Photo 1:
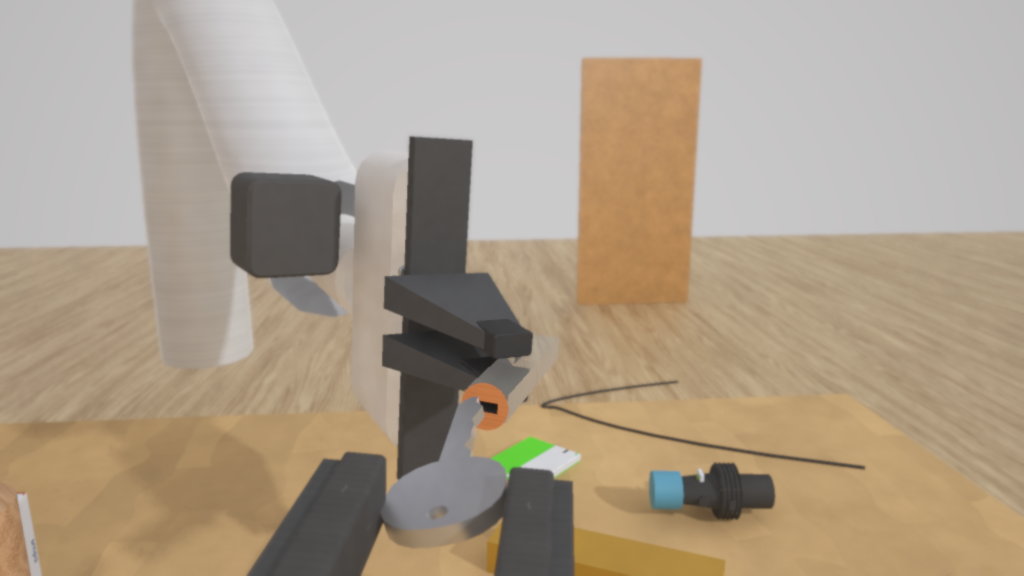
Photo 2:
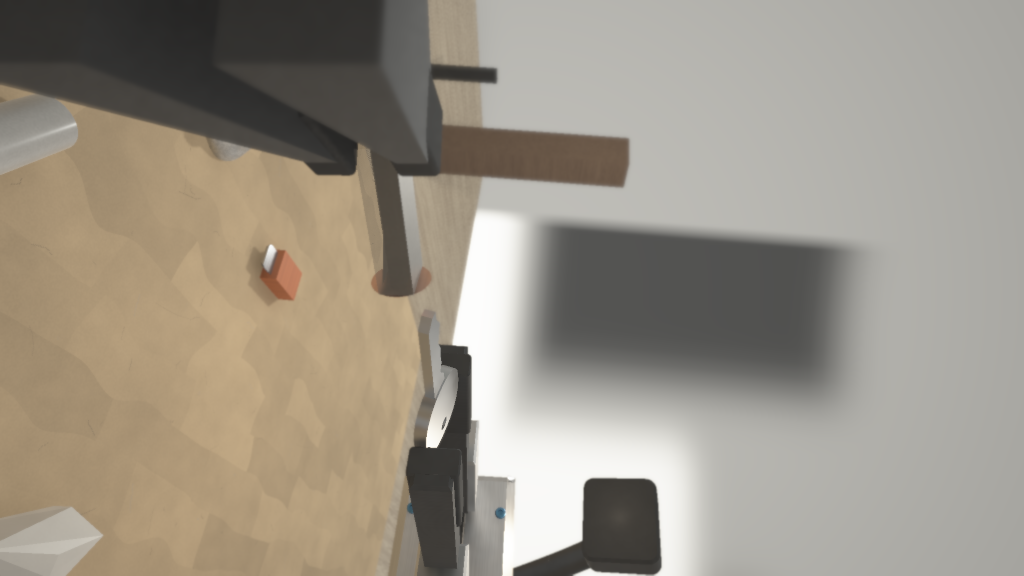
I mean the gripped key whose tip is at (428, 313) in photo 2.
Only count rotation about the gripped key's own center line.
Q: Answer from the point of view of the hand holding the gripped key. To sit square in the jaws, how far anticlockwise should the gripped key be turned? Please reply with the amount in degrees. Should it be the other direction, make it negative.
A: -15.0
